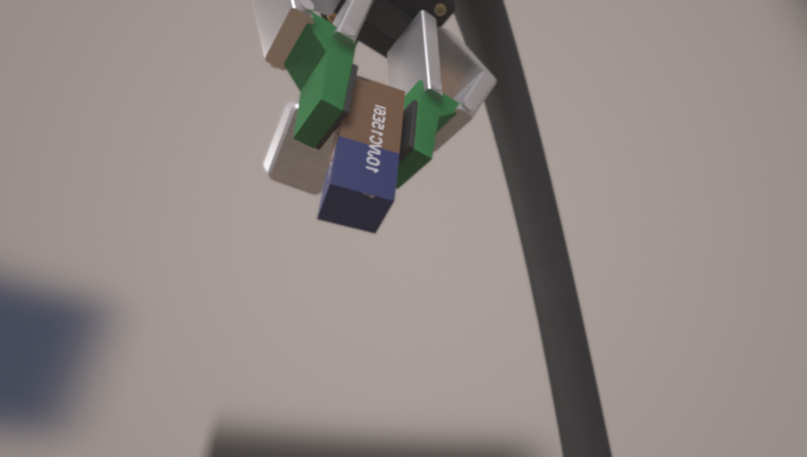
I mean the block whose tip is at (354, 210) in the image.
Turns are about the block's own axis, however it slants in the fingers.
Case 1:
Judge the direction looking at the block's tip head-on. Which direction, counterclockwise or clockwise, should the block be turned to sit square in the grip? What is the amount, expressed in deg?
Clockwise, 14.6 degrees
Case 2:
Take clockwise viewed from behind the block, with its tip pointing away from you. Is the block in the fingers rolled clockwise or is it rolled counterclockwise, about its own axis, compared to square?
Clockwise
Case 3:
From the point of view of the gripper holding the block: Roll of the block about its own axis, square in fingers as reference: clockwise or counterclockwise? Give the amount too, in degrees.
Clockwise, 14.6 degrees
